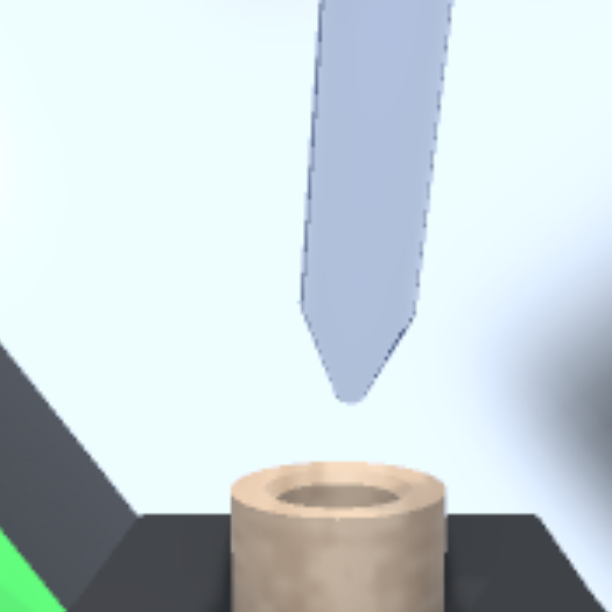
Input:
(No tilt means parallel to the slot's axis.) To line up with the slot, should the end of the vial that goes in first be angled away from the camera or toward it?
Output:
toward
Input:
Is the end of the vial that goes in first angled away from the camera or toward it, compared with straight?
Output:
away
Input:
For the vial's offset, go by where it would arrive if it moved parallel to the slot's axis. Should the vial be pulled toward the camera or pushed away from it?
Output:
pushed
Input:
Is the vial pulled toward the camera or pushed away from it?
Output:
pulled
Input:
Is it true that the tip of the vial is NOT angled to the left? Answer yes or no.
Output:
no
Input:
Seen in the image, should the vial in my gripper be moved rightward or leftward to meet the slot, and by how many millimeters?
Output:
Leftward, 1 mm
